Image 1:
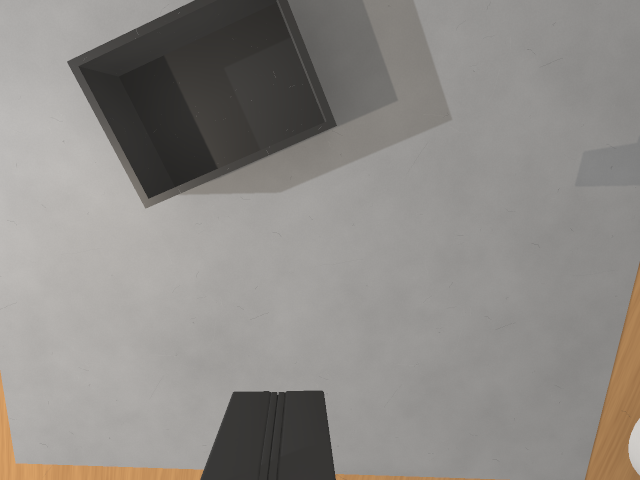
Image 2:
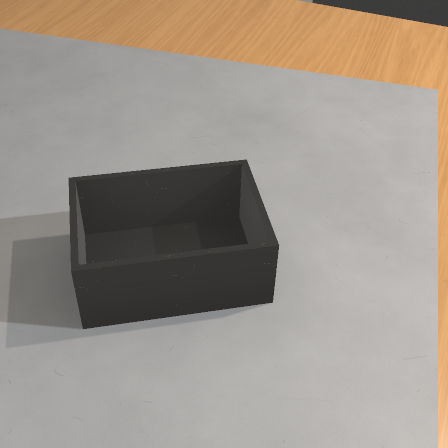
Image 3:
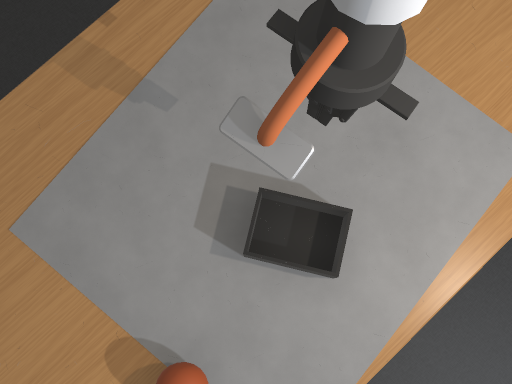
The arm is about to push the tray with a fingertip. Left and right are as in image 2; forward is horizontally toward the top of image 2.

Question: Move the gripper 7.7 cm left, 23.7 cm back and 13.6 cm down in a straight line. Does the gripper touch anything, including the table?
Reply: No.
